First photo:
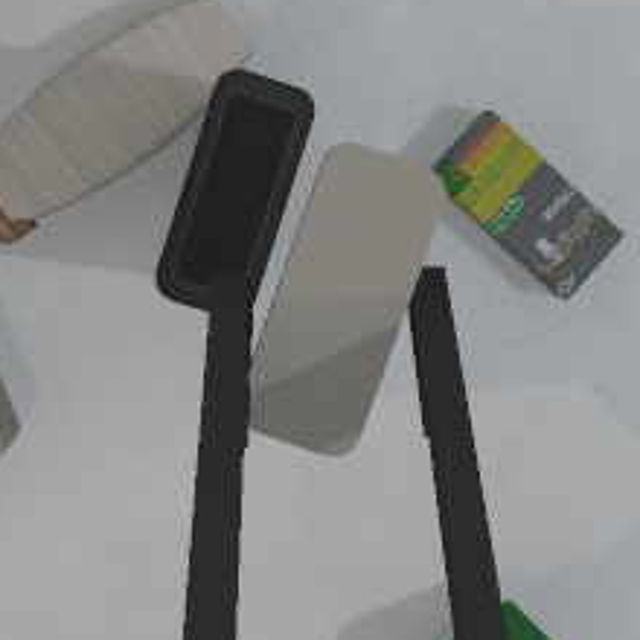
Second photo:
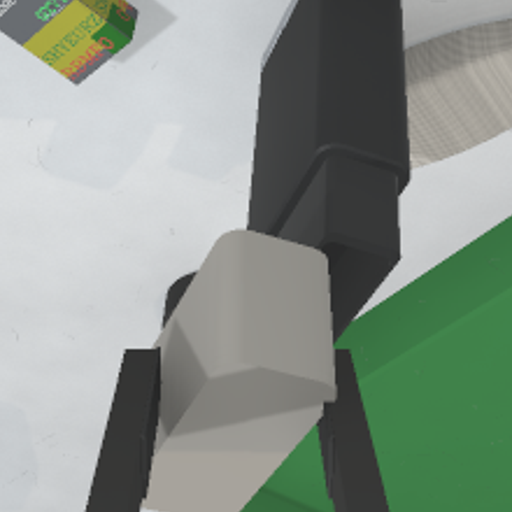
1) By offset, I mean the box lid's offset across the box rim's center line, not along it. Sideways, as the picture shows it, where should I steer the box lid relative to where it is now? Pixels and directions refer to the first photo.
Further left
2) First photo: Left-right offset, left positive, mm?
-16.7 mm
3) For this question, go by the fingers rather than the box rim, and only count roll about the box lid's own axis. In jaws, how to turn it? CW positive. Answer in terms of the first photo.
-22°
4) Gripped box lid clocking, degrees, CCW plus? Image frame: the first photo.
-22°
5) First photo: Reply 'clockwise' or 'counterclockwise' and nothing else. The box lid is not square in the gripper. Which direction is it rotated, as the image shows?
clockwise
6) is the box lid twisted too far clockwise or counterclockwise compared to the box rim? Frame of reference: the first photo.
clockwise
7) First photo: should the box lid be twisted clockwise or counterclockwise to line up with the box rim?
counterclockwise
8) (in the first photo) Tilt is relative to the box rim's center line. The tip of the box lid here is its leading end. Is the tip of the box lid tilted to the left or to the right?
The tip is tilted to the right.
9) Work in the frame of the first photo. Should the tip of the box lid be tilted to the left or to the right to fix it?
The tip should be tilted to the left.
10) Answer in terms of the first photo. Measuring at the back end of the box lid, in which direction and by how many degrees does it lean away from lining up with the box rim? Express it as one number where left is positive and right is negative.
+4°
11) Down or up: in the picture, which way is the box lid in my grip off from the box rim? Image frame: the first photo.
down
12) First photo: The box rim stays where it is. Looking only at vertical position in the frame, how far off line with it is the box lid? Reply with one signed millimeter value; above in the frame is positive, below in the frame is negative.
-14.4 mm
